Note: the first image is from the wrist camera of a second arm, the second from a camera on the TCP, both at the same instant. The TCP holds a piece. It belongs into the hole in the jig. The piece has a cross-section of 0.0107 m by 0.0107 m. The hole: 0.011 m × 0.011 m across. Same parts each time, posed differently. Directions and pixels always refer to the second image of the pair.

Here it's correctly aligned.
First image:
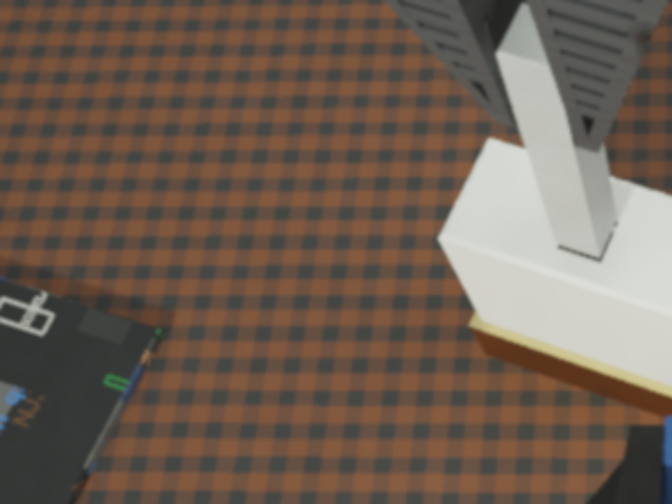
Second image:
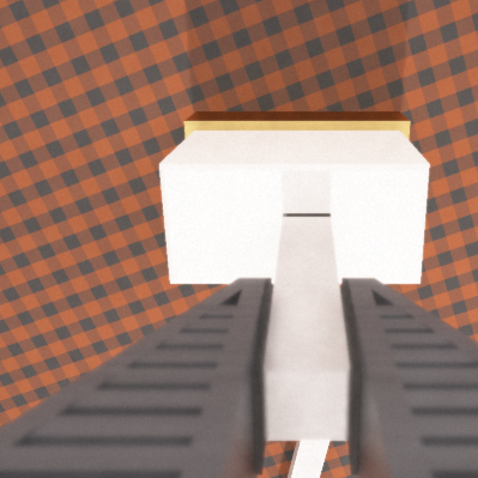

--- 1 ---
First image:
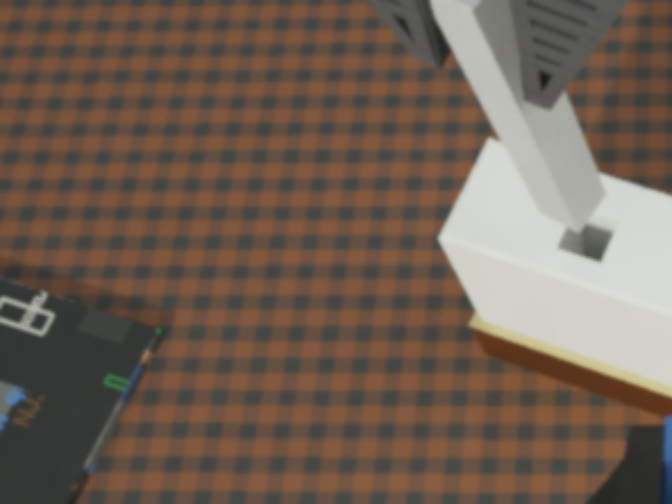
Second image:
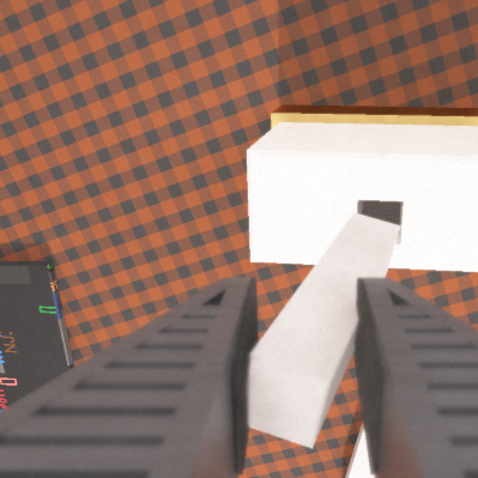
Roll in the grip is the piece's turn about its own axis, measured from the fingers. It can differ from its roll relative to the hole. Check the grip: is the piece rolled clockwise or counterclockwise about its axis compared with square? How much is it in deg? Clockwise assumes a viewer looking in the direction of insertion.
12° clockwise
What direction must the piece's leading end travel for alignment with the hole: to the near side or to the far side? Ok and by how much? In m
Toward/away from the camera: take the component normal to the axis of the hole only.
0.0004 m to the near side
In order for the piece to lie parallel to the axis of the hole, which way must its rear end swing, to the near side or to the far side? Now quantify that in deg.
0°

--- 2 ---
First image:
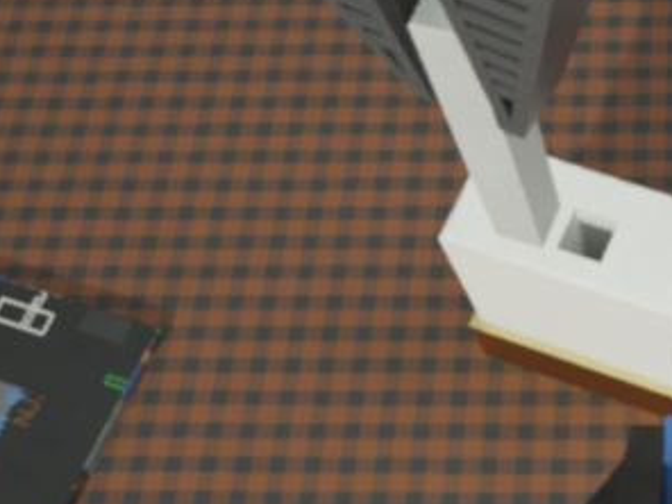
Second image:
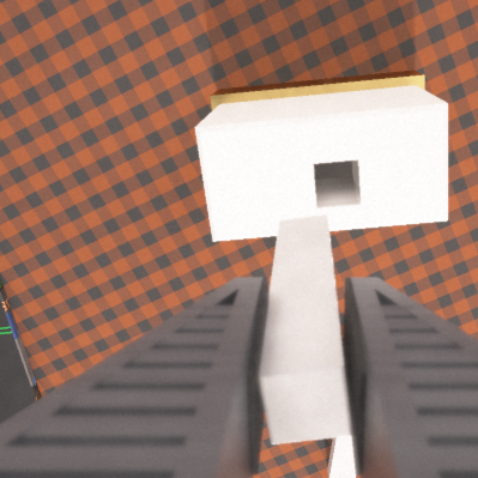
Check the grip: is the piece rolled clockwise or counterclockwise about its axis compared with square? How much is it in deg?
8° counterclockwise
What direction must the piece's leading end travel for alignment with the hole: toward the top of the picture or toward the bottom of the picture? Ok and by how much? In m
0.0088 m up
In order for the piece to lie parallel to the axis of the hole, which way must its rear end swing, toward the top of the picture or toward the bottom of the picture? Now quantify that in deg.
0°
